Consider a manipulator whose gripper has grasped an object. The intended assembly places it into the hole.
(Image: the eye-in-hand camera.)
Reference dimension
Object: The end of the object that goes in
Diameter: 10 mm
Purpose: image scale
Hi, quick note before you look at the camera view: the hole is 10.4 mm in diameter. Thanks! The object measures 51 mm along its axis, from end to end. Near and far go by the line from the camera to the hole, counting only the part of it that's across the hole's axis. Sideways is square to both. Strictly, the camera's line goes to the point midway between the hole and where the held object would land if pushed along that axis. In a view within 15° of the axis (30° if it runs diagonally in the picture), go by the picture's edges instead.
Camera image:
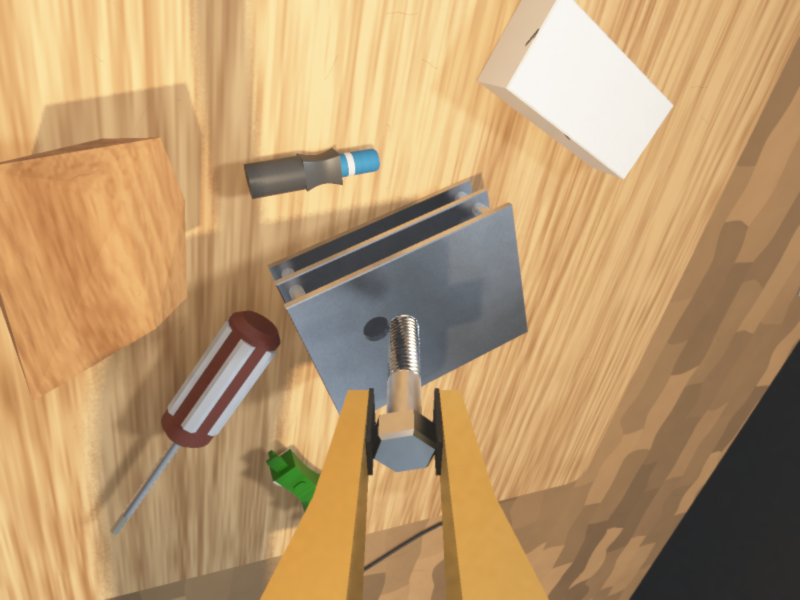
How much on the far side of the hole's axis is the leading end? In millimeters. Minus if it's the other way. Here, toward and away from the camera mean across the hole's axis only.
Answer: -5.2

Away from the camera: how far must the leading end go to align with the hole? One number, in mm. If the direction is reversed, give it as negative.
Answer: 5.2

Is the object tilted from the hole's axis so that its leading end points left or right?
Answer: Right

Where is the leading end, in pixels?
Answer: (404, 325)

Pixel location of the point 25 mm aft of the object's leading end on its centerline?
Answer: (404, 380)

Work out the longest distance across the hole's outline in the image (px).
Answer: 29

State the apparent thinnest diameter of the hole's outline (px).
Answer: 22

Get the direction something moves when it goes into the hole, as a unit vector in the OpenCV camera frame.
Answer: [-0.39, -0.48, 0.79]

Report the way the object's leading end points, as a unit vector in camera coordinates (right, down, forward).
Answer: [0.01, -0.60, 0.80]

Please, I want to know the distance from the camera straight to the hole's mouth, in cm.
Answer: 17.7 cm

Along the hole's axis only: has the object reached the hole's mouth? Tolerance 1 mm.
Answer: No

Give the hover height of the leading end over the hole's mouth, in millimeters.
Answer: 13.2

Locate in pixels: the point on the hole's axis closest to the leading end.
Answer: (390, 349)

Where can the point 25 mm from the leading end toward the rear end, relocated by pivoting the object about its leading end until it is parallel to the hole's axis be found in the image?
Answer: (437, 370)

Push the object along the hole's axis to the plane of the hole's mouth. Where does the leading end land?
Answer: (389, 306)
